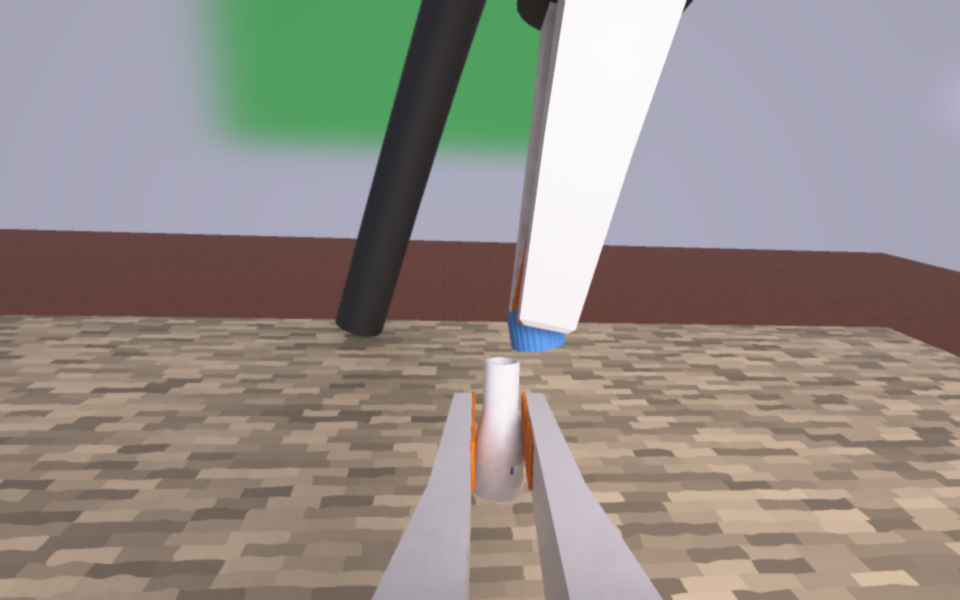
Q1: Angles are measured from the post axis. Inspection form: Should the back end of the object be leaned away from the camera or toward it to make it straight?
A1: The back end should be leaned 4° away from the camera.

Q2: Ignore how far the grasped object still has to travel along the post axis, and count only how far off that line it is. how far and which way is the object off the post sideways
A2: 12.7 mm right

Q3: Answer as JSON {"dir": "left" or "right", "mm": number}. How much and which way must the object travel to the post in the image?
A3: {"dir": "left", "mm": 12.7}

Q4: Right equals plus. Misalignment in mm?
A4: 12.7 mm

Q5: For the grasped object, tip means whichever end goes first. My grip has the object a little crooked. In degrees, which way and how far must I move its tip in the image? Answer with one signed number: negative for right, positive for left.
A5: 11°
